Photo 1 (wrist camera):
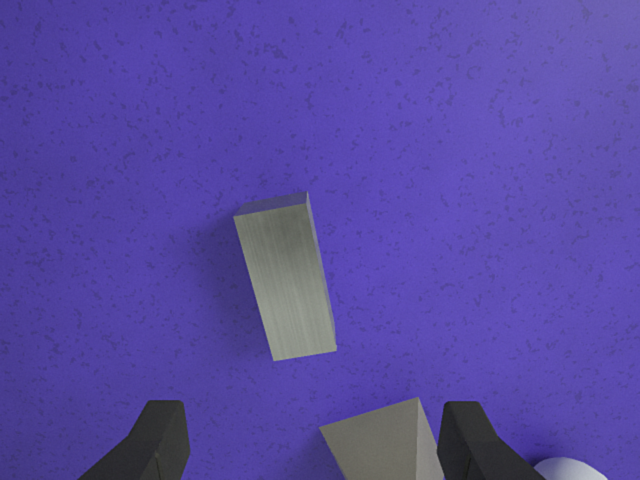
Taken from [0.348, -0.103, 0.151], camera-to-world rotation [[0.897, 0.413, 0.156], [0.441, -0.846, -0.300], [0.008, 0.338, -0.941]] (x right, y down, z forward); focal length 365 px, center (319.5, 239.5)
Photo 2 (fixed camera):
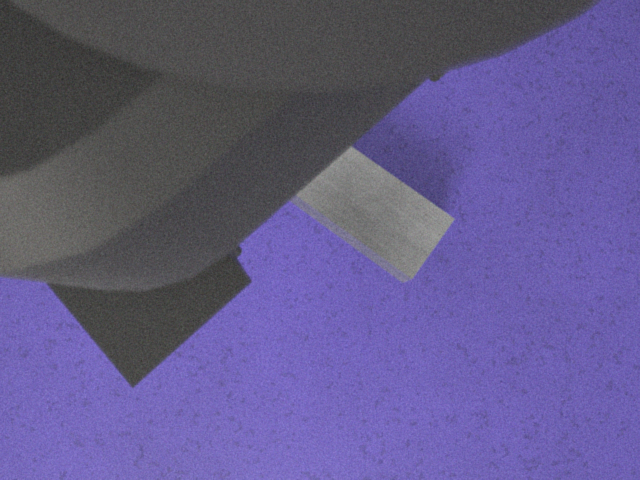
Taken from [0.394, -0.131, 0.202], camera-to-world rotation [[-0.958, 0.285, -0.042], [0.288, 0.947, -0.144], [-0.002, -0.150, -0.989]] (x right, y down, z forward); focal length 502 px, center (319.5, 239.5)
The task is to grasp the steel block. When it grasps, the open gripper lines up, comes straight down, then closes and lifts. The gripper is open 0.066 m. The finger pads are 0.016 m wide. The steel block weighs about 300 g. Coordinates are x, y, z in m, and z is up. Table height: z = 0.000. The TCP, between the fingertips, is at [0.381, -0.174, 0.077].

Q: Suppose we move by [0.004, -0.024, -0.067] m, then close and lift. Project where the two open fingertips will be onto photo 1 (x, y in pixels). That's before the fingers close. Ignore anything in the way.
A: [228, 347] and [373, 347]

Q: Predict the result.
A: It's held firmly, and lifts cleanly.

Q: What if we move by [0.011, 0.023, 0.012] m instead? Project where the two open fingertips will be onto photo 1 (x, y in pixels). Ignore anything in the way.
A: [253, 417] and [555, 418]

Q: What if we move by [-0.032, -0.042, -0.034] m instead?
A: [97, 400] and [276, 401]

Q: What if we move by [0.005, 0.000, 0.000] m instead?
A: [206, 433] and [456, 434]
